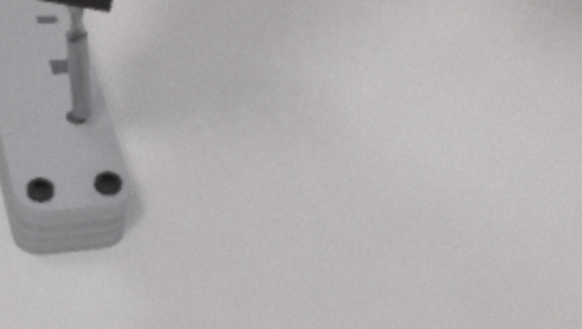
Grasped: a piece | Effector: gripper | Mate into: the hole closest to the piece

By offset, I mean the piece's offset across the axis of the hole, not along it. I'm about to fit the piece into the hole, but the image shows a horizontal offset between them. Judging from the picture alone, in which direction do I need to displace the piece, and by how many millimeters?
Left, 1.3 mm.

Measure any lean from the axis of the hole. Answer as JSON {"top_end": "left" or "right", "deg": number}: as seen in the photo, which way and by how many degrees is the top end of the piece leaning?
{"top_end": "left", "deg": 7}

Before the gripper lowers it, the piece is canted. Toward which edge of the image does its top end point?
Left

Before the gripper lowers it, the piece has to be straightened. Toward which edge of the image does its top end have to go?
Right

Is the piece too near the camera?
Yes

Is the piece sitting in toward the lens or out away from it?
in

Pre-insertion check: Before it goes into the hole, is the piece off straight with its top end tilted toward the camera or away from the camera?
Its top end is tilted 5° toward the camera.

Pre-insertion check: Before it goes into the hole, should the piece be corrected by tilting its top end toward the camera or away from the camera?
Its top end should be tilted 5° away from the camera.
